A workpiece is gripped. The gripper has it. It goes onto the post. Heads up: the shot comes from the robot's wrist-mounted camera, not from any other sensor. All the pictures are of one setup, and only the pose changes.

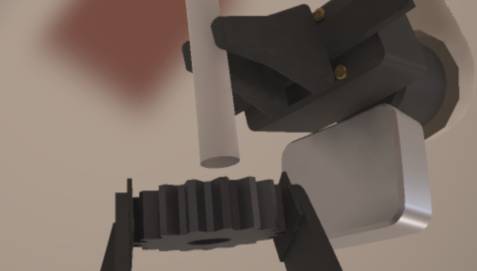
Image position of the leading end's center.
(206, 197)
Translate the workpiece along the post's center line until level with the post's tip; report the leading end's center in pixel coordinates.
(203, 162)

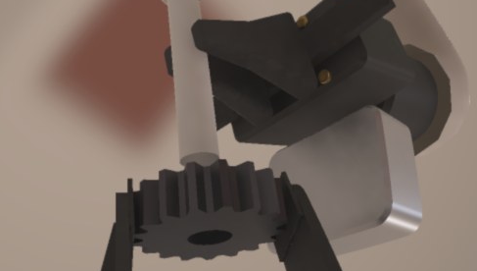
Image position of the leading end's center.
(206, 196)
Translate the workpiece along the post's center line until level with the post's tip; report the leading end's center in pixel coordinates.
(203, 161)

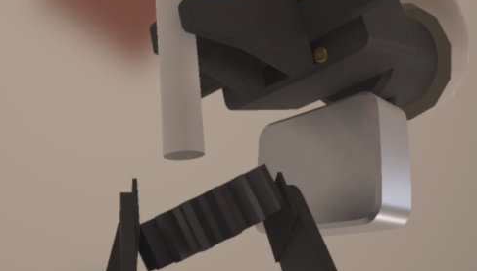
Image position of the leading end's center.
(197, 199)
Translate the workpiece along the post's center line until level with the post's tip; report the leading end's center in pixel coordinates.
(195, 158)

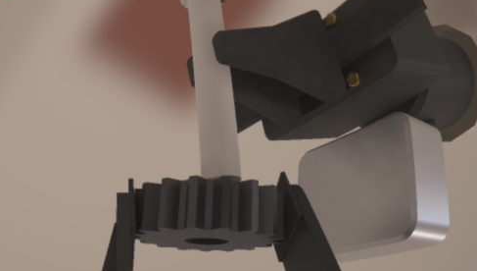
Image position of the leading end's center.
(208, 197)
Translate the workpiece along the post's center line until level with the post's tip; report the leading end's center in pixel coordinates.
(207, 180)
